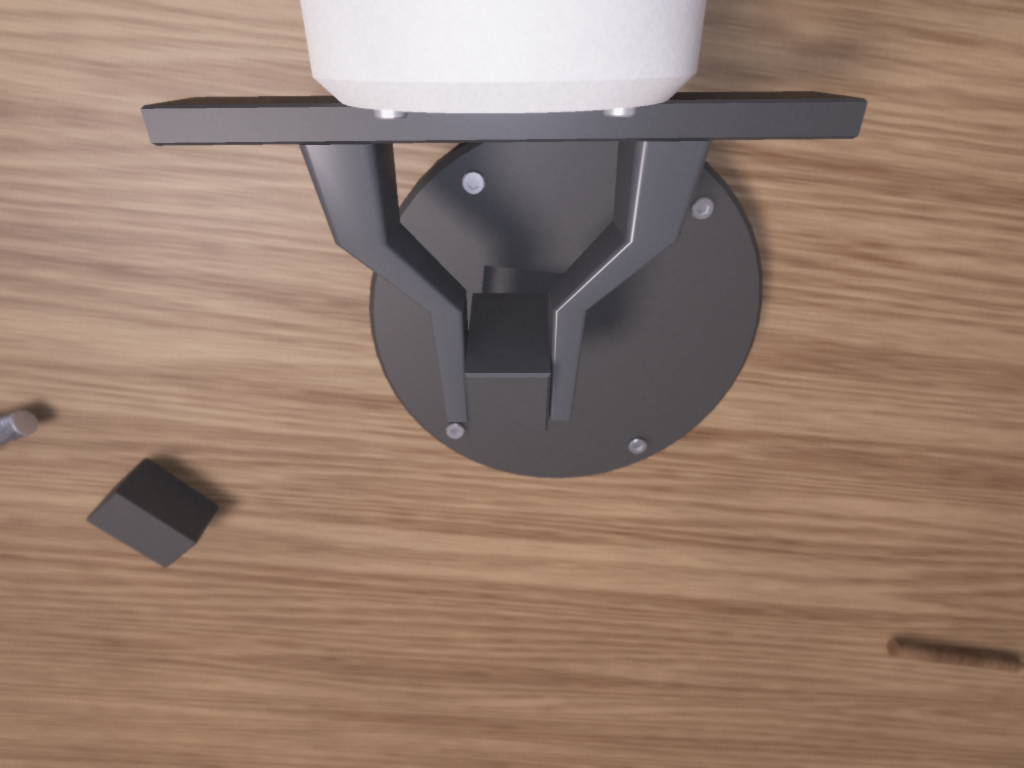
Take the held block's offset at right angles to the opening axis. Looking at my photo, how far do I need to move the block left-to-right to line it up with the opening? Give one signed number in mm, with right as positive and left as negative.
+3.6 mm

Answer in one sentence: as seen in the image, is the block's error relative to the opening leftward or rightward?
Its error is leftward.

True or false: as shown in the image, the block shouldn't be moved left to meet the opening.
True

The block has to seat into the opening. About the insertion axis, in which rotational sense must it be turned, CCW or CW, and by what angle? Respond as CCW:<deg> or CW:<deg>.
CW:7

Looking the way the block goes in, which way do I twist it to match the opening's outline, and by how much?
Clockwise, 7°

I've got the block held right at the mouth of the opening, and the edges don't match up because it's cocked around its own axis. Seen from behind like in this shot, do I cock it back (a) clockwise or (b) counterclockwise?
a

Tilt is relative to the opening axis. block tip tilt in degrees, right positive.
2

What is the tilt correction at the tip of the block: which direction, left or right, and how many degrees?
Left, 2°

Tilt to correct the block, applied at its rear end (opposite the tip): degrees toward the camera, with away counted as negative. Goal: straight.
14°

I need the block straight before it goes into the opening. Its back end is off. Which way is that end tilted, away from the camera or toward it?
Away from the camera.

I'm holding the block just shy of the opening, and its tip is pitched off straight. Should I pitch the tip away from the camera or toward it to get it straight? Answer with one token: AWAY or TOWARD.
AWAY

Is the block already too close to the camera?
Yes

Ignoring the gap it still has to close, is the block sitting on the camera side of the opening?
Yes
